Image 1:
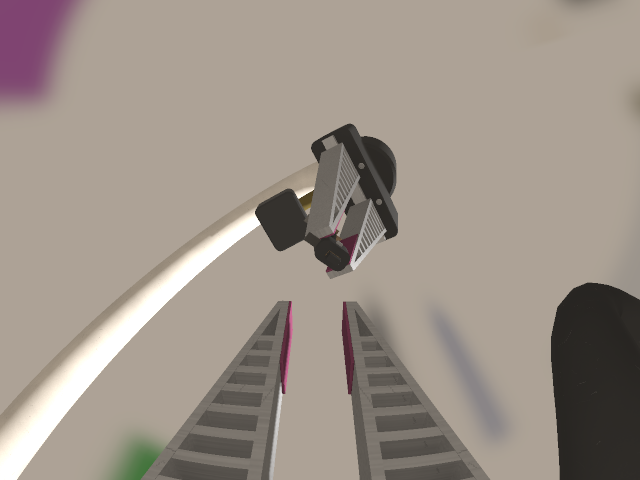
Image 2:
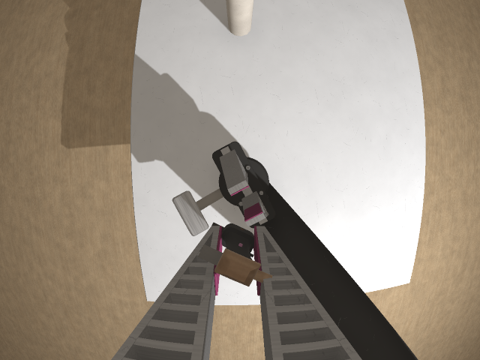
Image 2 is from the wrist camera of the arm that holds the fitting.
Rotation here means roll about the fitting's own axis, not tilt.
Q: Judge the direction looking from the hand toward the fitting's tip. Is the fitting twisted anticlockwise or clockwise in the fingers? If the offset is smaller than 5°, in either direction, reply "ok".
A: clockwise
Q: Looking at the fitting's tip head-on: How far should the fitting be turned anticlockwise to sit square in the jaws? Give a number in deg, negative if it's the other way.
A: -25
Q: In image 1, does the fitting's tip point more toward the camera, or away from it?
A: toward
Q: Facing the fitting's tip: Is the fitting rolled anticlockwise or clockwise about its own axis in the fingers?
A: anticlockwise
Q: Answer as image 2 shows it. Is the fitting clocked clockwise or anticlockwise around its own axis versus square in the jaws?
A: clockwise
